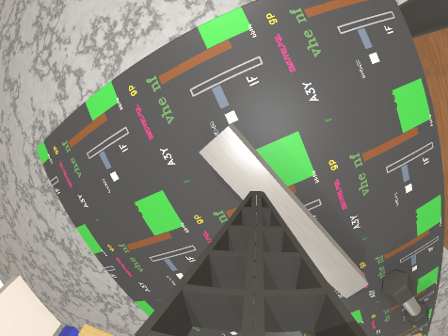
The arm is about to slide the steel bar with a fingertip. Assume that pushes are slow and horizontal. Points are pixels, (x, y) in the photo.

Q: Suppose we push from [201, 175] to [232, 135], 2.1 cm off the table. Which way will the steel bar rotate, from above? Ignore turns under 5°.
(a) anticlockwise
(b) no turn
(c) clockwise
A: c
